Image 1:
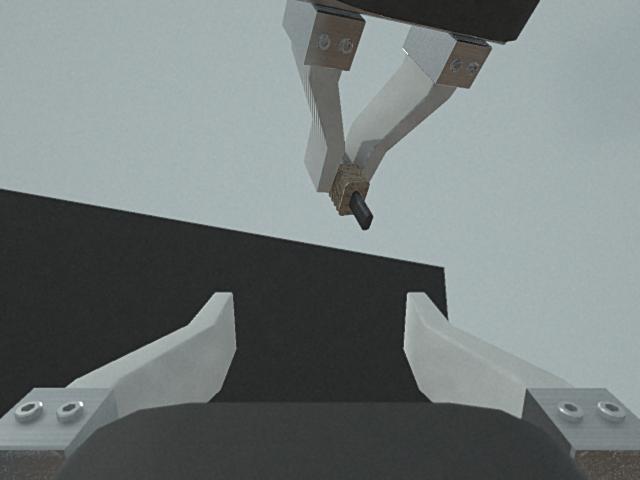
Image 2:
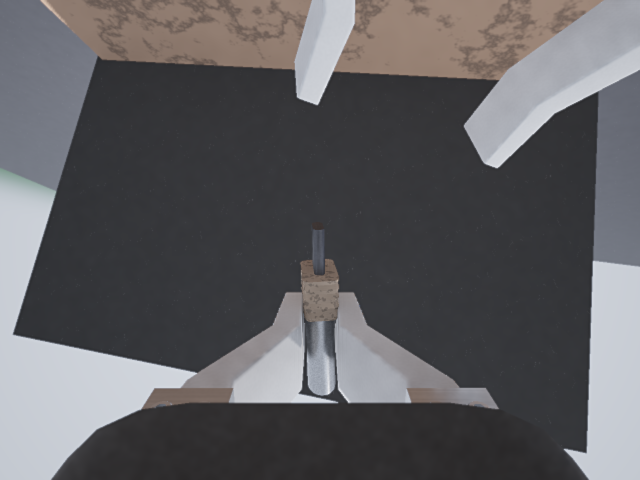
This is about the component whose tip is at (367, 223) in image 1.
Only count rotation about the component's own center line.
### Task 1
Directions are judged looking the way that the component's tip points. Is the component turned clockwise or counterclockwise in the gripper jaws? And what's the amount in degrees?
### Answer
5° clockwise

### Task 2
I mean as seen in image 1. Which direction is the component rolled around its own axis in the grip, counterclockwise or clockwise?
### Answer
Counterclockwise
